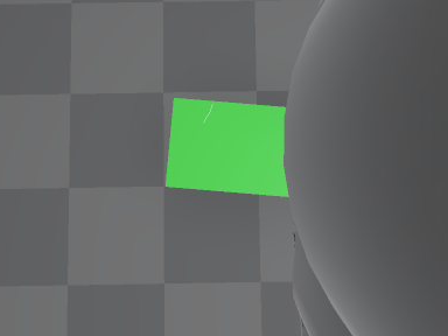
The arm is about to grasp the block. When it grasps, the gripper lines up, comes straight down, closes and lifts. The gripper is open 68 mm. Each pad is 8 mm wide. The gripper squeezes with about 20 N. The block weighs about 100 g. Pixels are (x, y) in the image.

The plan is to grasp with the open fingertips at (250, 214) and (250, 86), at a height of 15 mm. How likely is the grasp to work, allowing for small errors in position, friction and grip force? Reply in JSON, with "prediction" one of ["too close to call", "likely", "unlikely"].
{"prediction": "likely"}
